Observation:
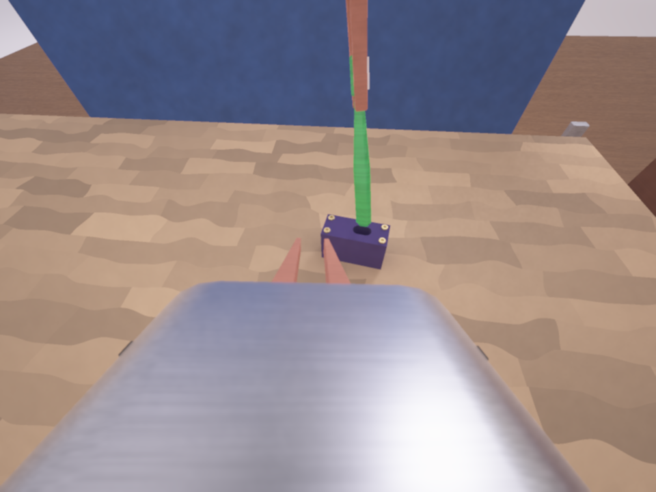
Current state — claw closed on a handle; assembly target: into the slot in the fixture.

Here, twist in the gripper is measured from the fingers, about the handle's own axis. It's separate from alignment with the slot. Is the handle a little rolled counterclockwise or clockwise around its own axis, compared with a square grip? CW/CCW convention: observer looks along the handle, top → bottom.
Clockwise

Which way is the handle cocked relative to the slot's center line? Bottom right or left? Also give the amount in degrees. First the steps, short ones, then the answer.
Bottom at (363, 225)
50 mm back along its center line: (361, 175)
If it were straight, that would be at (369, 184)
The difference has a component of 8.8 px left
At about 1.16 px/mm, that's 8.8 / 1.16 = 7.6 mm
Its top leans asin(7.6 / 50) = 9° that way, so its bottom points right
=> Right, 9°

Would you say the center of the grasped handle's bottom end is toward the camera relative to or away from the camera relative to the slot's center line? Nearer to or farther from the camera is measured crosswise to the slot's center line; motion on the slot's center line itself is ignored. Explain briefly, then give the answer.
Bottom at (363, 225), slot at (362, 230)
Gap along the axis ≈ 10.5 mm
Pushed straight in, it lands at (362, 232)
Its miss has a component of 1.5 px toward the camera
Scale that way ≈ 0.73 px/mm
Offset = 1.5 / 0.73 = 2.1 mm
=> Toward

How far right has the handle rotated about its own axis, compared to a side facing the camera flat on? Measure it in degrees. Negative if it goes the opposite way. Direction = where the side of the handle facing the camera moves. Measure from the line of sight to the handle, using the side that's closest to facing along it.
-22

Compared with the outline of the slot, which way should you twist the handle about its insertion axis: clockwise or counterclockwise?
Twist it counterclockwise.

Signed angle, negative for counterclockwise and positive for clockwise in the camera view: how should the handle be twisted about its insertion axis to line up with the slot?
-12°

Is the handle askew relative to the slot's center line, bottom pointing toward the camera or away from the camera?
Toward

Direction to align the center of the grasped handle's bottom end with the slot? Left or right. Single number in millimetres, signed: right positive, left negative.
-1.0

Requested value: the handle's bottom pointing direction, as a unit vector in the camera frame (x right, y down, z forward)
[0.11, 0.84, 0.54]
